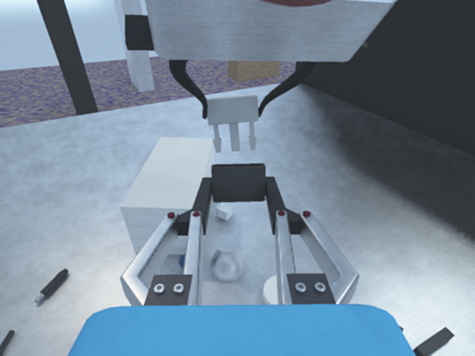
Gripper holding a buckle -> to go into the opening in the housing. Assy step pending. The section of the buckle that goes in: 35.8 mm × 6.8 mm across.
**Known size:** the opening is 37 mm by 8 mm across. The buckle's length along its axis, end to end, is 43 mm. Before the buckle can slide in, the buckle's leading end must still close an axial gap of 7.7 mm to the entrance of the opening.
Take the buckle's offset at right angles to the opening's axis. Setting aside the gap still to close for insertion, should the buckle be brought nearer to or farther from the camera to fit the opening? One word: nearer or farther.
nearer
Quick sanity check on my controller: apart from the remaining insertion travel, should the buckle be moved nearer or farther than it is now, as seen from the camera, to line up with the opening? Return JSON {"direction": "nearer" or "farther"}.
{"direction": "nearer"}
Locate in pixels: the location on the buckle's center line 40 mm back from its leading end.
(231, 99)
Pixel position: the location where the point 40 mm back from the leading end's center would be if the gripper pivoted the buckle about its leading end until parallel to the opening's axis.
(234, 99)
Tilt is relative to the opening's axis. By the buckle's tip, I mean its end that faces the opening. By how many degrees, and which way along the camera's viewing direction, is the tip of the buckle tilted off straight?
5° away from the camera
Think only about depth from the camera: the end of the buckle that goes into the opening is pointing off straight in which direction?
Away from the camera
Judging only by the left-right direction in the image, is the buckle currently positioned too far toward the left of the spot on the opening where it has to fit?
Yes
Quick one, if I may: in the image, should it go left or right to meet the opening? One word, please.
right
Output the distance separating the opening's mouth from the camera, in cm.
20.0 cm
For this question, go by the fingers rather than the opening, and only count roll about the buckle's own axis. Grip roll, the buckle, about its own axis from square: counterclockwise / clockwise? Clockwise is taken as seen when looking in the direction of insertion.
clockwise
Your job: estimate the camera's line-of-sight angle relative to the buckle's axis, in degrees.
75 degrees
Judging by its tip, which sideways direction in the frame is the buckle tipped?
Right
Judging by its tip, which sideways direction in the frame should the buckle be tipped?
Left
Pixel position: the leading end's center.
(235, 150)
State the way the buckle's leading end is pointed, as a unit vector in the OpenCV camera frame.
[0.08, 0.93, 0.35]
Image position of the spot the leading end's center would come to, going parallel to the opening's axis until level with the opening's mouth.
(236, 159)
